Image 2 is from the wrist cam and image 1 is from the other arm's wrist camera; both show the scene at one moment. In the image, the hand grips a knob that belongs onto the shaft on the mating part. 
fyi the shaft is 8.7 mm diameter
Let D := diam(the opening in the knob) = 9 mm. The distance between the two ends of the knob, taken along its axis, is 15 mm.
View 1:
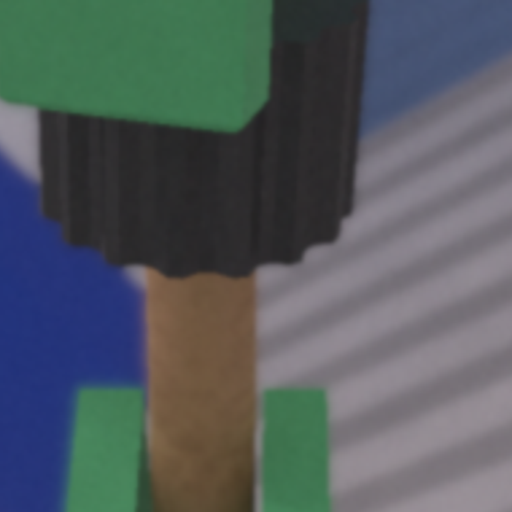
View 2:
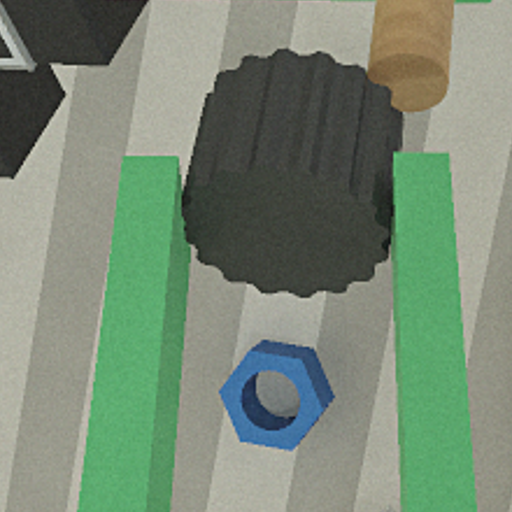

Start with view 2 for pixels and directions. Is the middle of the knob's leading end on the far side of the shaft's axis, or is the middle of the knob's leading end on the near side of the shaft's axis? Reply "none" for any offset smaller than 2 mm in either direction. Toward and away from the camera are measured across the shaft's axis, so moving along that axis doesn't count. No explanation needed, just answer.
far side

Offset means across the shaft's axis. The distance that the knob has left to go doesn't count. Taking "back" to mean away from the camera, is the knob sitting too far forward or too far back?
too far back

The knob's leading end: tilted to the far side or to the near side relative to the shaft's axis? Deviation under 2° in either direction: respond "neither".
near side

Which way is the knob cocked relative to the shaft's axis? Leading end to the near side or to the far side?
near side

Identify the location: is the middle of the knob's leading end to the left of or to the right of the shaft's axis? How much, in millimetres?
10 mm left

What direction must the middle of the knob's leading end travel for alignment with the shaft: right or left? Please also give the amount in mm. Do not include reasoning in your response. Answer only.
10 mm right
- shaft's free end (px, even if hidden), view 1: x=200, y=170
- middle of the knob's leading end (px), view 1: x=196, y=198
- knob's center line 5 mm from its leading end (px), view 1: x=198, y=132
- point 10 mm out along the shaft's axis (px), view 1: x=198, y=44
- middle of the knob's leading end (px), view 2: x=304, y=119
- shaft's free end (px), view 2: x=407, y=83
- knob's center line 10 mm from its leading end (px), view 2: x=291, y=192
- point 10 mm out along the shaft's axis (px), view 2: x=400, y=152
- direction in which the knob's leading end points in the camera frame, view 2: [0.13, -0.74, 0.66]
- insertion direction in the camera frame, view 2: [0.11, -0.72, 0.69]
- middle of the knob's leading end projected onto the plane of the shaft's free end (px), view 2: x=307, y=98
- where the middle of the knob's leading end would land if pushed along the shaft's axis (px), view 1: x=197, y=240

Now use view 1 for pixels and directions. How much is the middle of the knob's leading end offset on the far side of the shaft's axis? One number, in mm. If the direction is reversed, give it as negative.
-11

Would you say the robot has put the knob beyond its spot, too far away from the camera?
No
